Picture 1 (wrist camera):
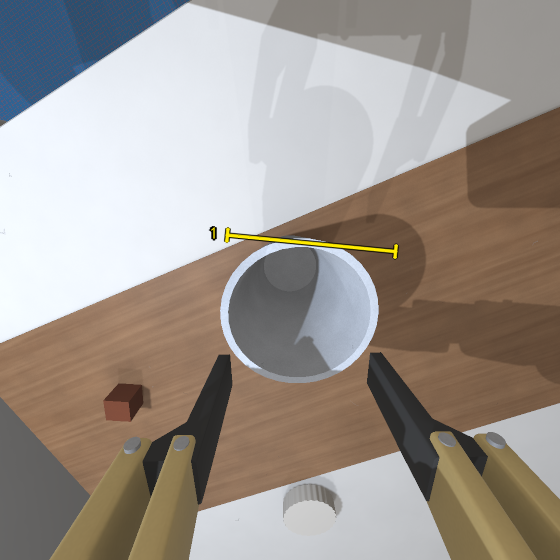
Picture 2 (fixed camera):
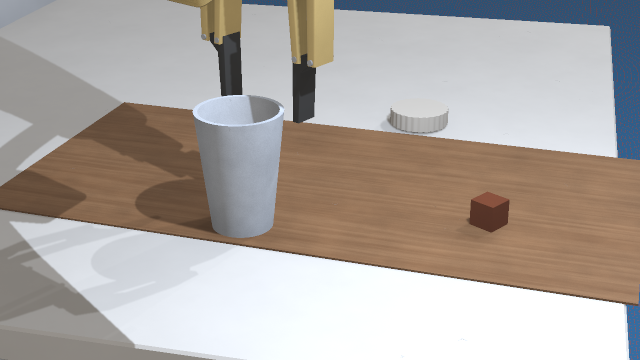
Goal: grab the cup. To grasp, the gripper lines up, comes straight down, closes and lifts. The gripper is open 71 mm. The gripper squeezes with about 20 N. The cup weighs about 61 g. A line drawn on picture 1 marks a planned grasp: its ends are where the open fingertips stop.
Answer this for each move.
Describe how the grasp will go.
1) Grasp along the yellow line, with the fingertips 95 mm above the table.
It slips out as the fingers close.
